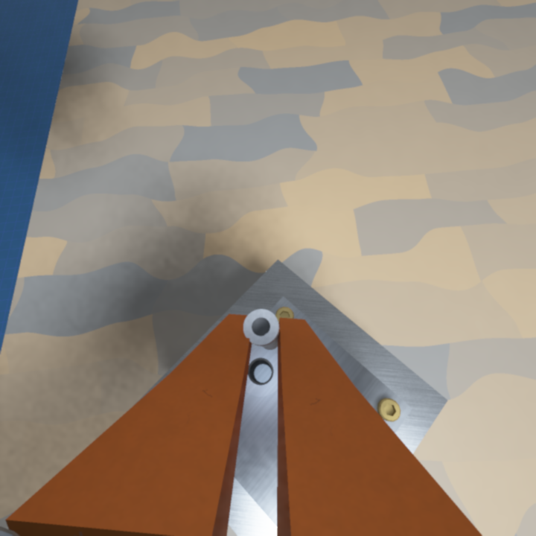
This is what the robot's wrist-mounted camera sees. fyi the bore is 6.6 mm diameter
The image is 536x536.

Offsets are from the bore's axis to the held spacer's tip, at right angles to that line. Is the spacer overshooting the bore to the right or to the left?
right
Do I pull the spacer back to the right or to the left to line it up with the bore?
left
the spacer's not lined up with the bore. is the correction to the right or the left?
to the left
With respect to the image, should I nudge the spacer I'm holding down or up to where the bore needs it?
down
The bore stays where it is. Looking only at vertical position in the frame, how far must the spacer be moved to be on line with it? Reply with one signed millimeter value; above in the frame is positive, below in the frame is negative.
-9.1 mm
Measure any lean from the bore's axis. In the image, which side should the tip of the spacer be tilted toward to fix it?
Left
